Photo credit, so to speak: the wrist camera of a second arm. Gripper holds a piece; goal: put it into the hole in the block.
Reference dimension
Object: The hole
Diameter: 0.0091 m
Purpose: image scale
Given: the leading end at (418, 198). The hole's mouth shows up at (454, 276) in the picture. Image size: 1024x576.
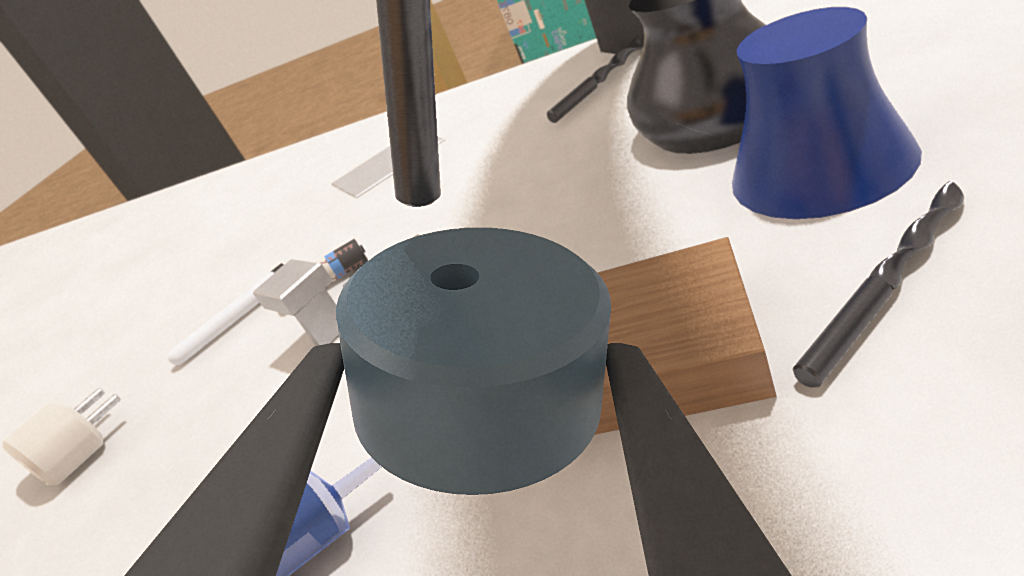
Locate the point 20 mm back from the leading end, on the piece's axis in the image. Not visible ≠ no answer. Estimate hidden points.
(410, 97)

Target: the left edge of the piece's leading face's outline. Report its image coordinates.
(399, 199)

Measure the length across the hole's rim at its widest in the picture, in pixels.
49

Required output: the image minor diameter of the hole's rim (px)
26

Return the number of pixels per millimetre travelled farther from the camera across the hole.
2.9

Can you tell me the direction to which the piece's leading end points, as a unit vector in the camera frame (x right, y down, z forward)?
[0.00, 0.84, 0.55]

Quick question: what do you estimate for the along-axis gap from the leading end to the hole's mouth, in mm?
9.3

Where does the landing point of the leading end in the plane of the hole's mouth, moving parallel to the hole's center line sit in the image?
(421, 240)

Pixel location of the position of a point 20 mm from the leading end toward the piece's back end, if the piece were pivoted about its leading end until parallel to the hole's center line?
(410, 97)

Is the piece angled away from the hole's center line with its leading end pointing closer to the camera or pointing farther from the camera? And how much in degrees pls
0°

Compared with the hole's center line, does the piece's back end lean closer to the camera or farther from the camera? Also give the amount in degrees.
0°

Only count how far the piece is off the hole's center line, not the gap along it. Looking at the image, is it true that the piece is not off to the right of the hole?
Yes

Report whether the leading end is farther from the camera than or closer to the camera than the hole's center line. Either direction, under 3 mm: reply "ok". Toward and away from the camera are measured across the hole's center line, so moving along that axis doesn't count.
Farther
